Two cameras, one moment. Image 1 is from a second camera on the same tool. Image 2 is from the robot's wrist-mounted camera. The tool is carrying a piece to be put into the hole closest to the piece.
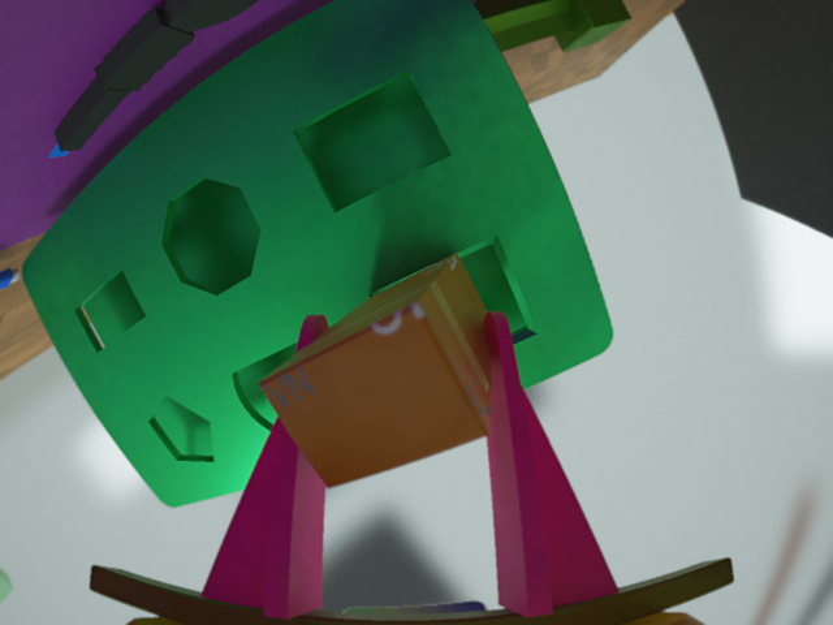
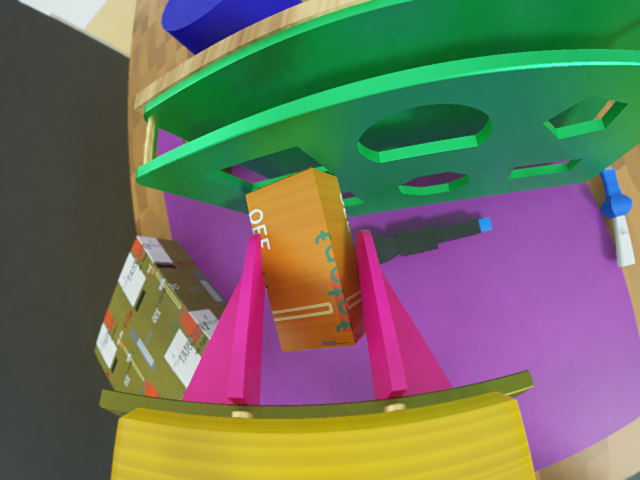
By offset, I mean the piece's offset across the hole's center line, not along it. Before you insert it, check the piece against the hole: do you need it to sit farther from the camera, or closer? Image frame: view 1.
Farther
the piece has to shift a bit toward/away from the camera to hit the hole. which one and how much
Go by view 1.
away, 3.7 mm
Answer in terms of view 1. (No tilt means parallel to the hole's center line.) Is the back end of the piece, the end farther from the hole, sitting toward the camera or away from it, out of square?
Toward the camera
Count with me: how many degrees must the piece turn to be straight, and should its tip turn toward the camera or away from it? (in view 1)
5 degrees, toward the camera.
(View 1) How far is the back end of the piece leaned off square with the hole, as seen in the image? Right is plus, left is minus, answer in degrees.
-8°
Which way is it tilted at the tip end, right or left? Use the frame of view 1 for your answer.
right
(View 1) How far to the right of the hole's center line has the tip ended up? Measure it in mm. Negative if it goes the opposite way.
-7.5
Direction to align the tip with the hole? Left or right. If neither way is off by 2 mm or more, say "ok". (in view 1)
Right
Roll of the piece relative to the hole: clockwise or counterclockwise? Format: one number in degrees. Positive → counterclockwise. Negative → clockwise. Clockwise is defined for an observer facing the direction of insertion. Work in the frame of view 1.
3
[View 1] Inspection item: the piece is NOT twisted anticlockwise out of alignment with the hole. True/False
False
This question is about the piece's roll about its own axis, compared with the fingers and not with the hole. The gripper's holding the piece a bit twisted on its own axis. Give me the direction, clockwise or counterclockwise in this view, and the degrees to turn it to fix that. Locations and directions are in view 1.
Clockwise, 28°
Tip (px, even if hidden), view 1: (428, 309)
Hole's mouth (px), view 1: (455, 314)
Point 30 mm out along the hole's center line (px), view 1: (464, 357)
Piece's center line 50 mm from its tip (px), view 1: (383, 382)
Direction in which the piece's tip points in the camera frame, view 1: [0.18, -0.25, 0.95]
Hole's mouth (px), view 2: (269, 175)
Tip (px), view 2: (291, 184)
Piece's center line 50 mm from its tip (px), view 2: (322, 313)
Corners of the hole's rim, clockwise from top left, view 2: (208, 176), (294, 149), (329, 175), (252, 193)
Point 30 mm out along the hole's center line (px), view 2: (274, 254)
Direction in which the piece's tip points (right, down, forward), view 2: [-0.23, -0.97, 0.07]
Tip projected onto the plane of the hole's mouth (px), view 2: (291, 175)
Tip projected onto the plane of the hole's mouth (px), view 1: (428, 305)
